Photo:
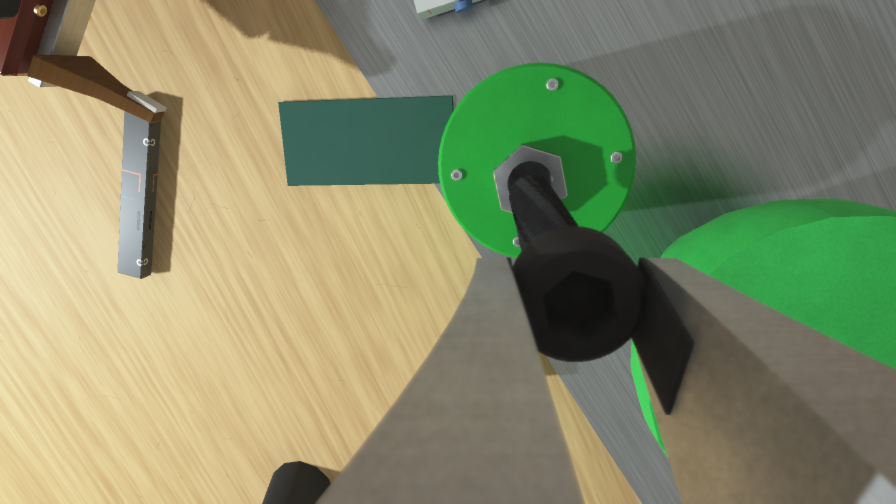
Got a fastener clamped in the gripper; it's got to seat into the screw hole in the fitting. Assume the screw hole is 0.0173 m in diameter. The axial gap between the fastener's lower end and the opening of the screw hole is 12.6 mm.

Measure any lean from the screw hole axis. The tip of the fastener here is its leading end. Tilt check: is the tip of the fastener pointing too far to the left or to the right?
left
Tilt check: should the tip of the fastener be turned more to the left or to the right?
right
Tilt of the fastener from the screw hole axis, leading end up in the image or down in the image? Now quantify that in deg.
Up, 2.8 deg
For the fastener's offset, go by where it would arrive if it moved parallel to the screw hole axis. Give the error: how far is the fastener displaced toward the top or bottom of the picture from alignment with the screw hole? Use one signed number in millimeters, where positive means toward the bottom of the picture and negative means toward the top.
+2.5 mm
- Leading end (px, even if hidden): (530,195)
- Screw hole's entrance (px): (530,183)
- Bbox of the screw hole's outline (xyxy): [507, 161, 553, 206]
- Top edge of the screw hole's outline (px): (531,161)
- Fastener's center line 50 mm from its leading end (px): (547,233)
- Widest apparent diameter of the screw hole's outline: 46 px
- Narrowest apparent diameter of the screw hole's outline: 44 px
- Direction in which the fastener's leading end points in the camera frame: [0.06, -0.31, 0.95]
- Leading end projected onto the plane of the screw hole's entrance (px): (529,190)
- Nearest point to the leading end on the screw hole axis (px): (530,188)
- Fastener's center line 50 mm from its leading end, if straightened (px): (534,224)
